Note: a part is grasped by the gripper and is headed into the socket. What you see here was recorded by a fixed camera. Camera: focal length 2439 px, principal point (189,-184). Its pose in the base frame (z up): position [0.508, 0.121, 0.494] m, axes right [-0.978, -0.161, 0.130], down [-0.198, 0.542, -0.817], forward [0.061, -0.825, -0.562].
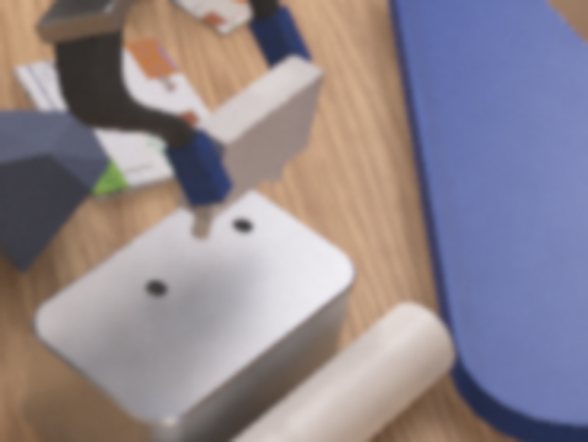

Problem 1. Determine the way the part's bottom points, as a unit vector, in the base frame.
[0.02, 0.13, -0.99]
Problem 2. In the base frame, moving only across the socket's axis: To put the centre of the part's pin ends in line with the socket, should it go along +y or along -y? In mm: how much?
3.9 mm +y
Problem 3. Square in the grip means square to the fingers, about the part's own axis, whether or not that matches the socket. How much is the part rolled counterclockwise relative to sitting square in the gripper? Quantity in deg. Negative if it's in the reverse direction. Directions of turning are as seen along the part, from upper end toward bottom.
-12.5
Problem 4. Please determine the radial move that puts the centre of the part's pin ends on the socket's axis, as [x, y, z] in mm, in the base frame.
[6.9, 3.9, 0.0]
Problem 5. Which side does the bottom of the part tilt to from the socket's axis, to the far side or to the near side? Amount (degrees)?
7.2° to the near side
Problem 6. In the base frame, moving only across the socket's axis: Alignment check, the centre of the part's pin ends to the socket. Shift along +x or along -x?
+x
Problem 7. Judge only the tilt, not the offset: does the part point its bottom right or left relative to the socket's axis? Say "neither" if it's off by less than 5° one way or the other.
neither
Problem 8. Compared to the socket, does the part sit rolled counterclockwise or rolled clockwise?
Counterclockwise
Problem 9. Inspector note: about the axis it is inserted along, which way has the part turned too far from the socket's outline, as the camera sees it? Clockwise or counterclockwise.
counterclockwise
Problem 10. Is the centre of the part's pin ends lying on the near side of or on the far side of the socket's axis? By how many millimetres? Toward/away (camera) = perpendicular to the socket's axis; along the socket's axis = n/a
3.7 mm to the far side
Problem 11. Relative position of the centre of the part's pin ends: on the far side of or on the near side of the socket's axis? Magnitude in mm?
3.7 mm to the far side
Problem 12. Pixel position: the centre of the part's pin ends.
(236,206)
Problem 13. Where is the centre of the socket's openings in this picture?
(200,256)
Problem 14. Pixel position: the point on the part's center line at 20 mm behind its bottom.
(250,145)
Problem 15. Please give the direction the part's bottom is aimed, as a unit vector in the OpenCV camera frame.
[-0.17, 0.87, 0.45]
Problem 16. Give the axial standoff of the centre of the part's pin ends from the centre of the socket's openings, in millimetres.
16.6
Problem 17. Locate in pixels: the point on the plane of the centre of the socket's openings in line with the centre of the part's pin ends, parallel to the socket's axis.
(227,251)
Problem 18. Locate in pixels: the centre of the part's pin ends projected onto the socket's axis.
(209,211)
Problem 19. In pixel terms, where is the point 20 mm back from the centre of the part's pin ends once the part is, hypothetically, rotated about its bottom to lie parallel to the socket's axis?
(247,150)
